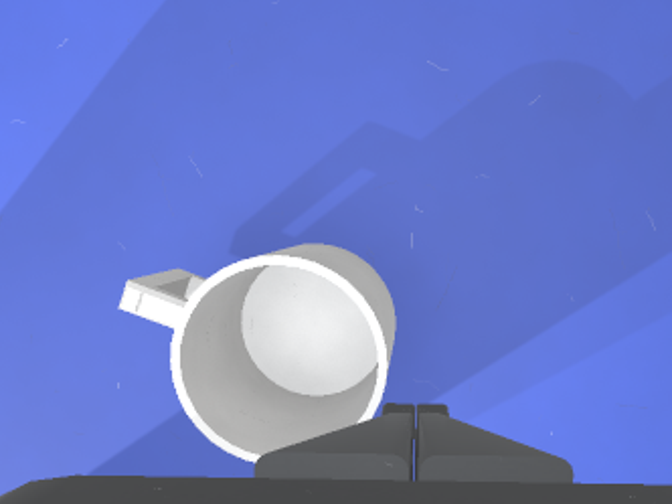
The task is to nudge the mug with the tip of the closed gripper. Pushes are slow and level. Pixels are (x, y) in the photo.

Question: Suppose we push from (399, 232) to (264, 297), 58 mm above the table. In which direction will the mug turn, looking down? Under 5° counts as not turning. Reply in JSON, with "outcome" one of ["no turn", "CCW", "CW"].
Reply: {"outcome": "CCW"}
